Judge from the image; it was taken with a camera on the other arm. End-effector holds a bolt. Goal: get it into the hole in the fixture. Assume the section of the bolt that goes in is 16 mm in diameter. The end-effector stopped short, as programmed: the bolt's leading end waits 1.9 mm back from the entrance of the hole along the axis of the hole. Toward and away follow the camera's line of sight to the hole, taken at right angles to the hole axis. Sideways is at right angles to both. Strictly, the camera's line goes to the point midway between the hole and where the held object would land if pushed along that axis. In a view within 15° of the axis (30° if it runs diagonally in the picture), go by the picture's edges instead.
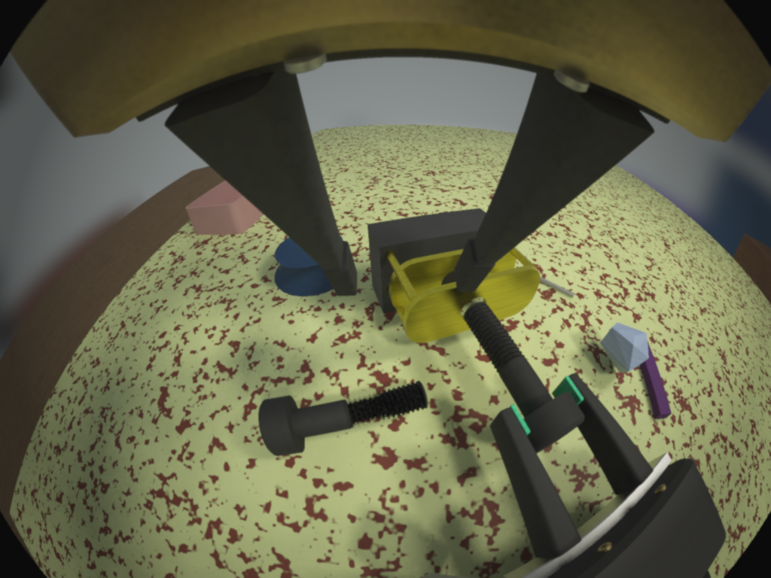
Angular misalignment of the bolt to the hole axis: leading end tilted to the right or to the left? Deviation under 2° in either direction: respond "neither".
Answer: neither
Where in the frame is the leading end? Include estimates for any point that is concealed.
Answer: (475, 311)
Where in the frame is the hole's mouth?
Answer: (473, 309)
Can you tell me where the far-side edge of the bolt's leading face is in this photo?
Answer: (479, 316)
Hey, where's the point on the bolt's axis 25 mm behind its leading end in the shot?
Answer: (498, 344)
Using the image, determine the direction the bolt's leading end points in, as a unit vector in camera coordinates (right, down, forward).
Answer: [-0.28, -0.63, 0.73]
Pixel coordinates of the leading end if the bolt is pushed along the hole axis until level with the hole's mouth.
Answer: (473, 309)
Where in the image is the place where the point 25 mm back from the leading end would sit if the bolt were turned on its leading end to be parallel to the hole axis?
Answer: (498, 344)
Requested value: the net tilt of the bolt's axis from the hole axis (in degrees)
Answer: 0
